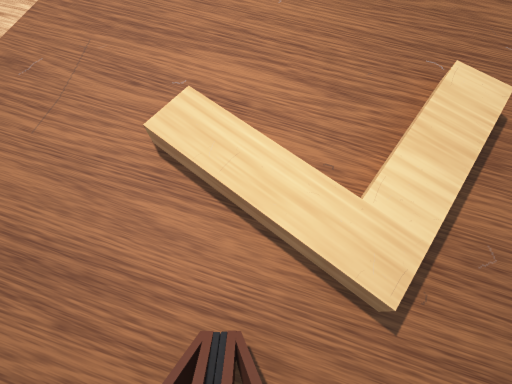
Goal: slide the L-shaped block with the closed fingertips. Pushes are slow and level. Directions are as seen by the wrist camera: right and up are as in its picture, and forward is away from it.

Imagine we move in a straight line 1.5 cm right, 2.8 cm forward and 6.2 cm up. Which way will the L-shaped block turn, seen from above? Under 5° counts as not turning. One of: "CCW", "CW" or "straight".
CW

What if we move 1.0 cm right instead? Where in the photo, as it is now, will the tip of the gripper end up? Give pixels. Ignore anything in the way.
(250, 339)

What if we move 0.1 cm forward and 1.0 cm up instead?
(221, 307)

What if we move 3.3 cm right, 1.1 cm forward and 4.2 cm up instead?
(312, 210)

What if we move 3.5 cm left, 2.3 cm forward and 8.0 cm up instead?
(143, 118)
